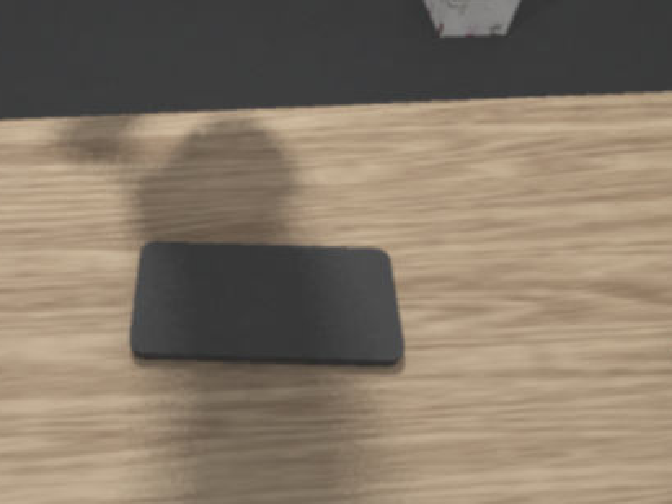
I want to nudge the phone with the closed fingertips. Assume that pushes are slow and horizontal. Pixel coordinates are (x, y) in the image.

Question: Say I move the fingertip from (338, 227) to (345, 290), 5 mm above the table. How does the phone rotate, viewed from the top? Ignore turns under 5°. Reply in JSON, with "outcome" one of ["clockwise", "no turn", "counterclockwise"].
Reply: {"outcome": "clockwise"}
